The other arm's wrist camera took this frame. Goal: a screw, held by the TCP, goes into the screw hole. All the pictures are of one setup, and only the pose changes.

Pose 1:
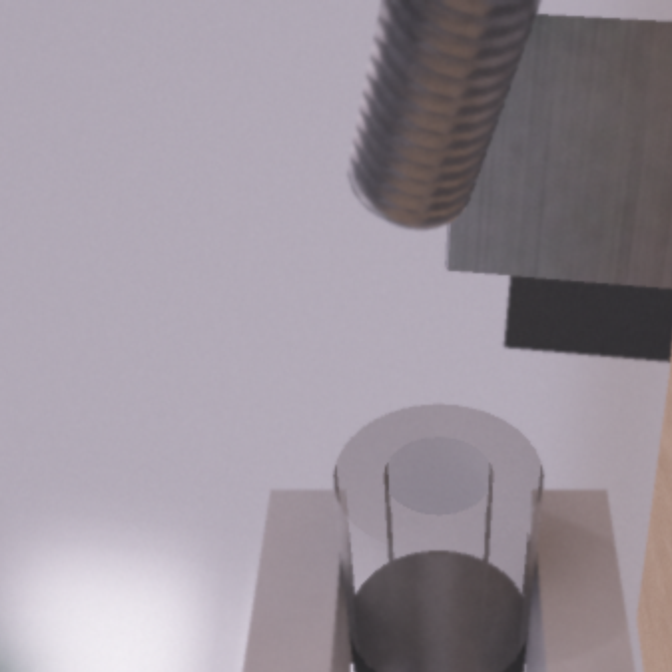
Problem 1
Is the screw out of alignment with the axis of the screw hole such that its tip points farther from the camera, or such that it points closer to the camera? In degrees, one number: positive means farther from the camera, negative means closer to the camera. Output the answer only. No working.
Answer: 18

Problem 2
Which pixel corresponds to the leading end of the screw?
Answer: (409, 180)

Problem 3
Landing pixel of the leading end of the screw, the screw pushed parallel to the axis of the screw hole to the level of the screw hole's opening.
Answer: (416, 475)

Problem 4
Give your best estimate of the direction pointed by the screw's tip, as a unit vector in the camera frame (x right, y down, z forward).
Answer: [-0.21, 0.34, 0.92]

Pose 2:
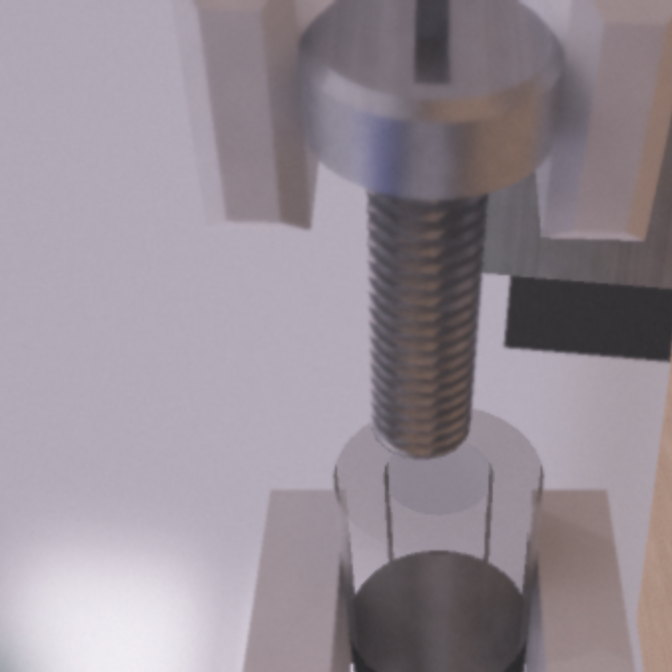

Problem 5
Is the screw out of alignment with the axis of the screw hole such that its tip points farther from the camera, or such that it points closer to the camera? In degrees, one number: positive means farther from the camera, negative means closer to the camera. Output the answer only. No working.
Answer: 2

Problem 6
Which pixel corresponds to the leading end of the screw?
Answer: (421, 426)

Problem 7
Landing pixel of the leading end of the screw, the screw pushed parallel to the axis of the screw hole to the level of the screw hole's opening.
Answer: (421, 456)

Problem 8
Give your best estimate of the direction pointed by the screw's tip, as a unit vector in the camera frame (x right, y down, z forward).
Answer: [-0.03, 0.60, 0.80]

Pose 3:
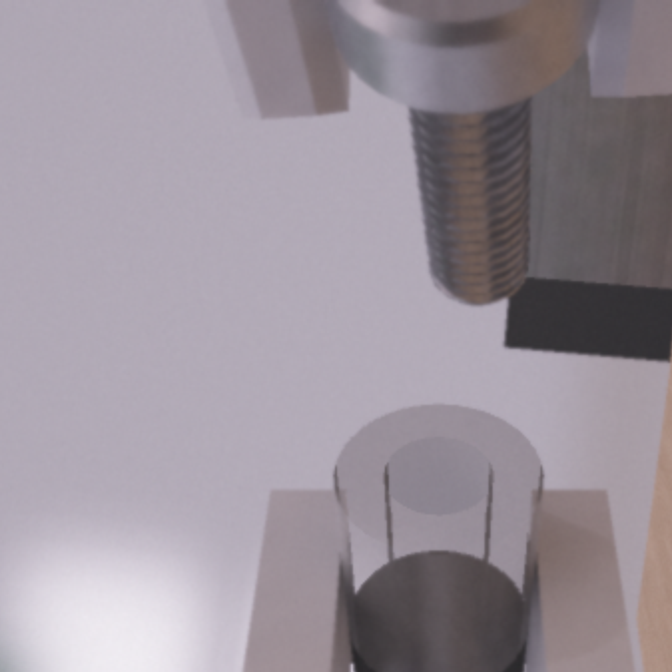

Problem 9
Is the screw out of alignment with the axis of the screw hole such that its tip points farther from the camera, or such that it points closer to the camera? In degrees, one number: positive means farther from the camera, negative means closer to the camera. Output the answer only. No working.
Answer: 21

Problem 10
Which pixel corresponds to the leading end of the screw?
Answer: (479, 264)

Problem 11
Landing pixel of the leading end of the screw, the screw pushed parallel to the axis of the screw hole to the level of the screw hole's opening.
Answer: (475, 382)

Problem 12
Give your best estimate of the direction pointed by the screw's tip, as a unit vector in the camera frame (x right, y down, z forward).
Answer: [0.07, 0.30, 0.95]

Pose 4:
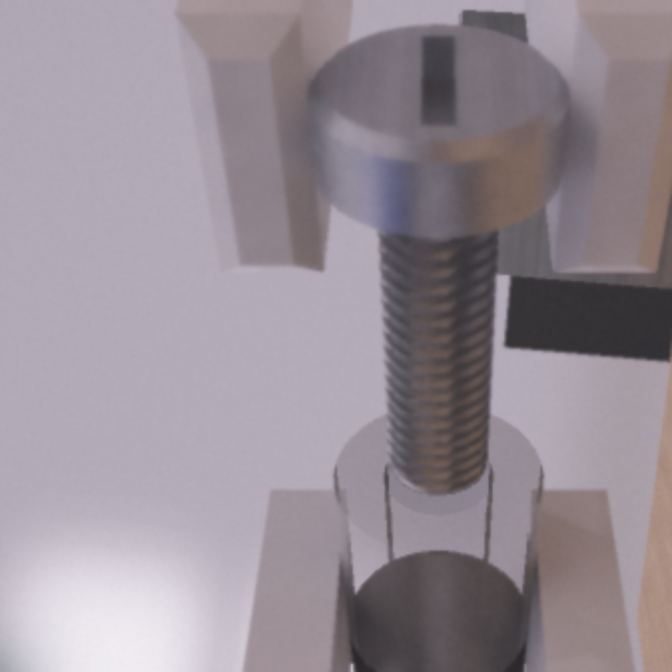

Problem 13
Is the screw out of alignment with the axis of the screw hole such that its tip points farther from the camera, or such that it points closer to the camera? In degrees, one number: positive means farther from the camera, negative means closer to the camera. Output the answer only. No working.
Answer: 0

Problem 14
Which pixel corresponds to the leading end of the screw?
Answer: (438, 462)

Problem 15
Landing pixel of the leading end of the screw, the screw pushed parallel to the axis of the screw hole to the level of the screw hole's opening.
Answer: (438, 474)

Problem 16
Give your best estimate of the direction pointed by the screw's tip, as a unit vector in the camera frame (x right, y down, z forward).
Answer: [0.00, 0.62, 0.78]

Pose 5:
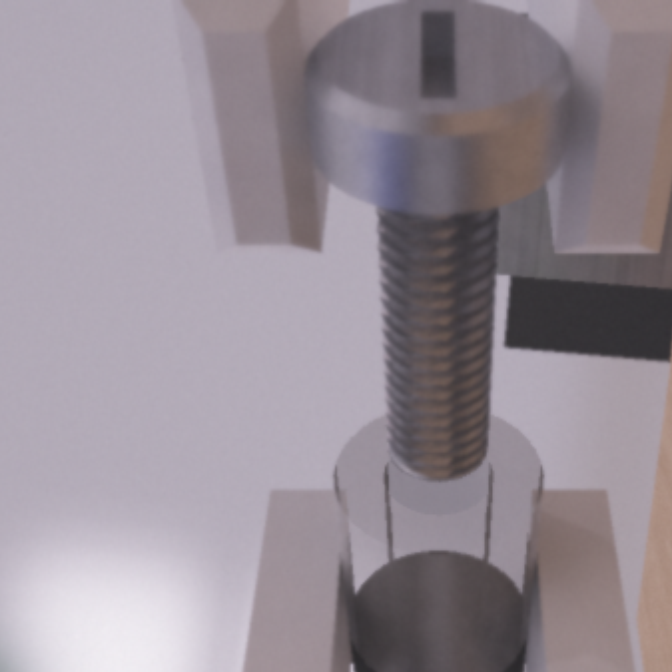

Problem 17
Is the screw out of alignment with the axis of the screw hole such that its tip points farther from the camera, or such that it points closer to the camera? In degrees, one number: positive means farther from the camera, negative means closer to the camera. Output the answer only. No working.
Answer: 0

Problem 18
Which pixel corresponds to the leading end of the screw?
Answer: (438, 448)

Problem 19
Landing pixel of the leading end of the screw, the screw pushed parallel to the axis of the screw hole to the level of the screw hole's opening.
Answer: (438, 475)

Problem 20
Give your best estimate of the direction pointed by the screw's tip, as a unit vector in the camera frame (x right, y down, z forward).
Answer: [0.00, 0.62, 0.78]

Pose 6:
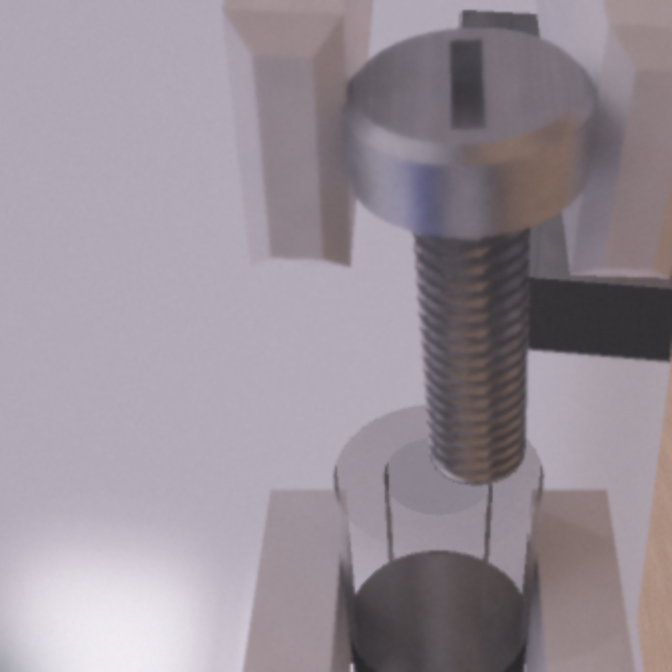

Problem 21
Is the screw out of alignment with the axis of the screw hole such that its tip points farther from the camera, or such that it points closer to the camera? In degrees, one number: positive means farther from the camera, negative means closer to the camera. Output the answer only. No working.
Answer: 1

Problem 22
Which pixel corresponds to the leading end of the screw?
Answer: (477, 452)

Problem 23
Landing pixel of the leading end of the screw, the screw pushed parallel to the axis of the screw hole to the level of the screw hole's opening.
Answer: (477, 455)

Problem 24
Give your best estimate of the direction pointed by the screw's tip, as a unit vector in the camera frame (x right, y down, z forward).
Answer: [0.05, 0.61, 0.79]

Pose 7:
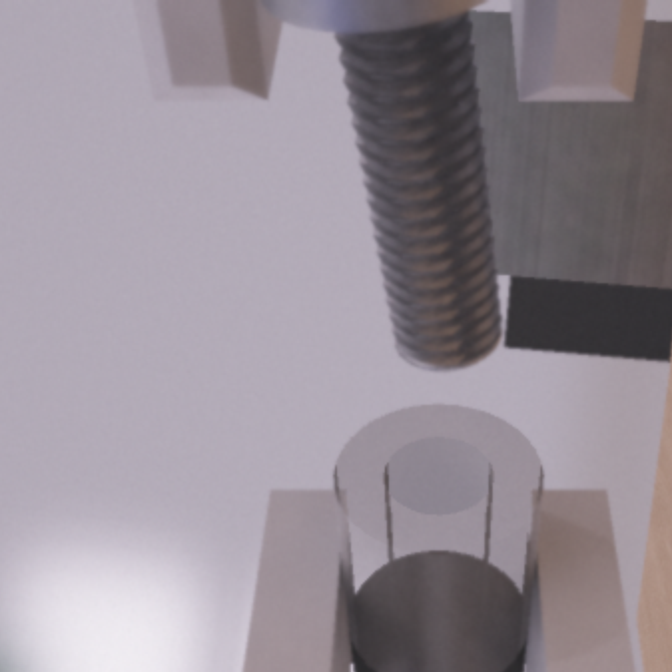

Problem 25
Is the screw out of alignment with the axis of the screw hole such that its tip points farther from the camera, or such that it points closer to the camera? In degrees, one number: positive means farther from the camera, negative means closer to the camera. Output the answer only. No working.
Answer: -1

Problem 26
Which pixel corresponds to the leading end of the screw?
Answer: (449, 338)

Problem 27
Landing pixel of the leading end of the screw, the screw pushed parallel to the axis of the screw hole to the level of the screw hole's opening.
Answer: (448, 461)

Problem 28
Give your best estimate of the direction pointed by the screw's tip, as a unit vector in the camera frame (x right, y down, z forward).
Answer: [0.13, 0.63, 0.77]

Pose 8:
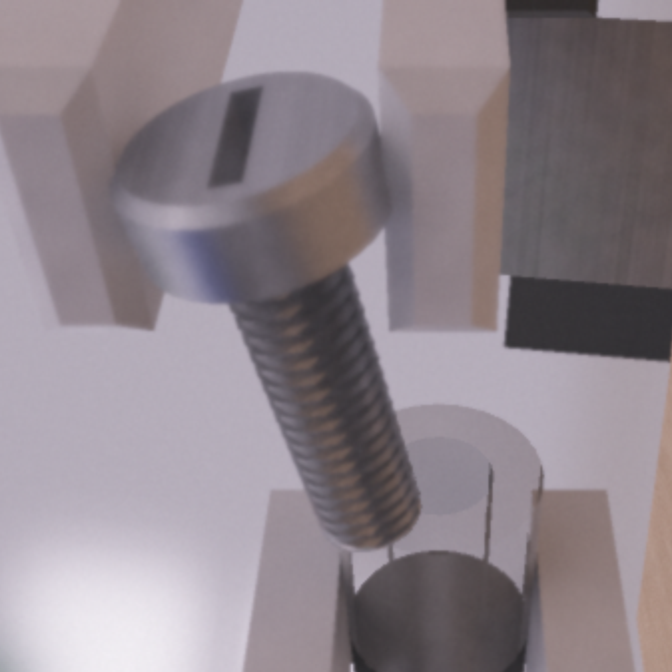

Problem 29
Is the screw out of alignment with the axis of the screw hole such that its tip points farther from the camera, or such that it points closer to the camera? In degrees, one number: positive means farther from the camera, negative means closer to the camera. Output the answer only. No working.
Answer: -1

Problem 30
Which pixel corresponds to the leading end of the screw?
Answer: (372, 515)

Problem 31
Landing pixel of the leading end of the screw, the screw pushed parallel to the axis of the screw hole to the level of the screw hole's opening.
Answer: (373, 529)

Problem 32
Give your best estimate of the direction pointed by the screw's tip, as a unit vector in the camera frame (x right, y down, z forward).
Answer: [0.20, 0.62, 0.76]
